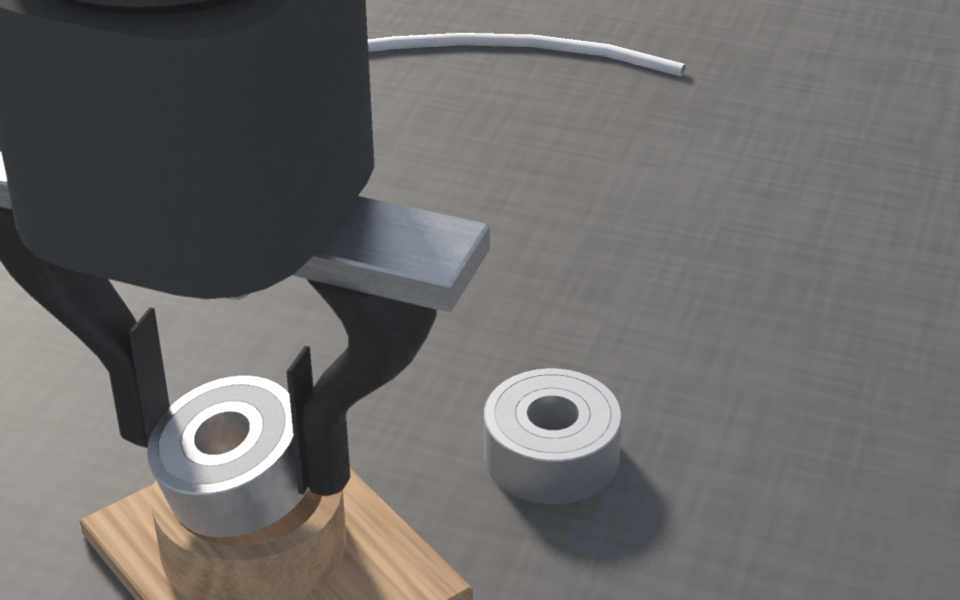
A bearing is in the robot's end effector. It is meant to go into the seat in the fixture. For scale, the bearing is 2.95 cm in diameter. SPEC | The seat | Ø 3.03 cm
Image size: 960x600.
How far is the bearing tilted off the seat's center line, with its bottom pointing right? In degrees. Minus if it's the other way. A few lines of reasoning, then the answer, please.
Bottom at (242, 476)
10 mm back along its center line: (226, 442)
If it were straight, that would be at (237, 438)
The difference has a component of 11.7 px left
At about 5.36 px/mm, that's 11.7 / 5.36 = 2.2 mm
Its tail end leans asin(2.2 / 10) = 13° that way, so its bottom points right
Answer: 13
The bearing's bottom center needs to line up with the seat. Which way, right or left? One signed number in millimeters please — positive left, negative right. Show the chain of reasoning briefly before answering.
Bottom at (242, 476), seat at (247, 490)
Gap along the axis ≈ 9.1 mm
Pushed straight in, it lands at (246, 509)
Its miss has a component of 2.8 px left
Scale that way ≈ 5.14 px/mm
Offset = 2.8 / 5.14 = 0.5 mm
Answer: -0.5
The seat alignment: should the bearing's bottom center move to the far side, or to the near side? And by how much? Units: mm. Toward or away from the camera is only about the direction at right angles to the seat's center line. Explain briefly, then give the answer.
Bottom at (242, 476), seat at (247, 490)
Gap along the axis ≈ 9.1 mm
Pushed straight in, it lands at (246, 509)
Its miss has a component of 19.6 px to the near side
Scale that way ≈ 3.58 px/mm
Offset = 19.6 / 3.58 = 5.5 mm
Answer: 5.5 mm to the far side
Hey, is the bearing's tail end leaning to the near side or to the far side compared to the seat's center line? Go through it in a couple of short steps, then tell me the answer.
Bottom at (242, 476)
10 mm back along its center line: (226, 442)
If it were straight, that would be at (237, 438)
The difference has a component of 1.5 px to the near side
At about 3.59 px/mm, that's 1.5 / 3.59 = 0.4 mm
Its tail end leans asin(0.4 / 10) = 2° that way, so its bottom points to the far side
Answer: near side
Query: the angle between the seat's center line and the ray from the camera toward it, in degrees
46
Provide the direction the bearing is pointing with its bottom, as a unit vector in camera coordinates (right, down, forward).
[0.21, 0.71, 0.67]
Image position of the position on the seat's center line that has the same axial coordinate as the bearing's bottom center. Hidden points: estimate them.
(242, 456)
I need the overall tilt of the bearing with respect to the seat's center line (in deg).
13
